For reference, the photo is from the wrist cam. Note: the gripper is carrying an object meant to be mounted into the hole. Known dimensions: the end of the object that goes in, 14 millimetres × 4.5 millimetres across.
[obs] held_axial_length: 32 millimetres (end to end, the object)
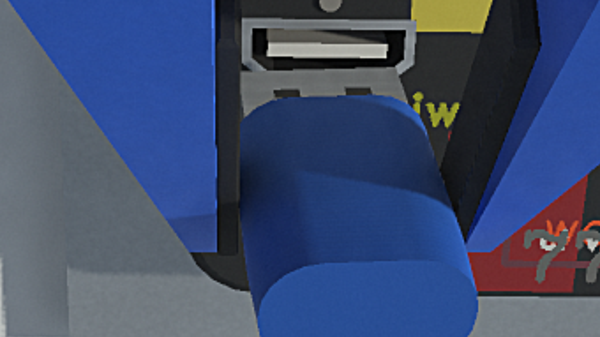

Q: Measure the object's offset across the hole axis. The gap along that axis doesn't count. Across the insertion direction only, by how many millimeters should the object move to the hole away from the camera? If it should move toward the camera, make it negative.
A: -1 mm

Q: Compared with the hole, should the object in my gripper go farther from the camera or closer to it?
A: It should go closer to the camera.

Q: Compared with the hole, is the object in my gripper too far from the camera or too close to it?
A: It's too far from the camera.

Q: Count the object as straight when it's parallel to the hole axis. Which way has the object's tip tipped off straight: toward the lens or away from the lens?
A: Toward the lens, by 10°.

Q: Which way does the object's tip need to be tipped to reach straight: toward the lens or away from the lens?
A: Away from the lens, by 10°.

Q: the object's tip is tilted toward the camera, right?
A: yes

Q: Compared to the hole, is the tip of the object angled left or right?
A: Left.

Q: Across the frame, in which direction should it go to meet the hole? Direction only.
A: right

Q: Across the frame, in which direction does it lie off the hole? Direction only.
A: left
